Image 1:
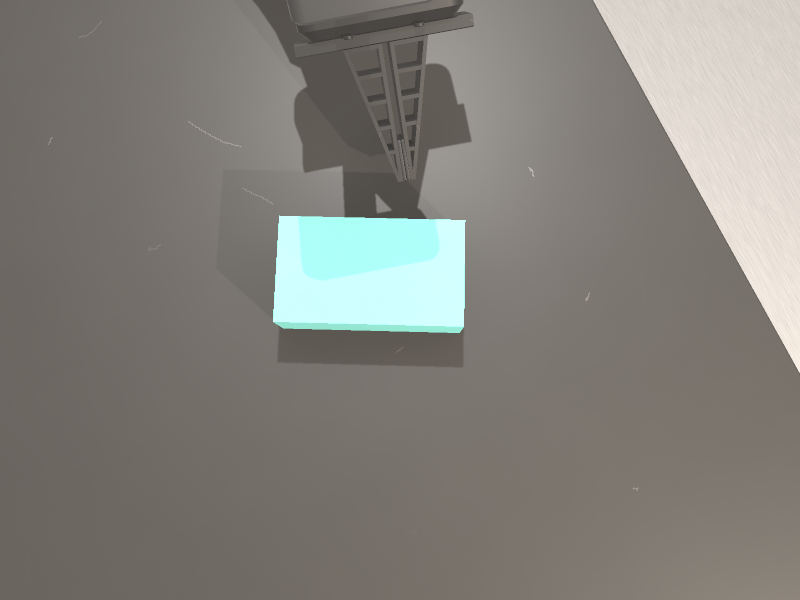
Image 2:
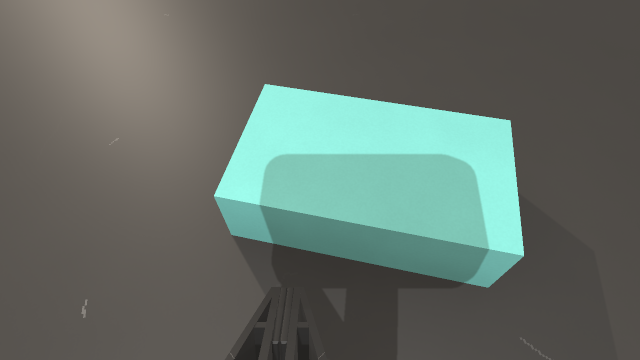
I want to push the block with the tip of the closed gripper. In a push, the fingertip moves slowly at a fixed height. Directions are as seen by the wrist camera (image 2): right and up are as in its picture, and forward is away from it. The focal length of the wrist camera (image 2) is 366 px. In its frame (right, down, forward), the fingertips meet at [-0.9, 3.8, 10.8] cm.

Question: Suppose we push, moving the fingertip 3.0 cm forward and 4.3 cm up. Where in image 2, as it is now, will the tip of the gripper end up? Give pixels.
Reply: [294, 166]

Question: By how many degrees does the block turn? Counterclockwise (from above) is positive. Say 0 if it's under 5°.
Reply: -27
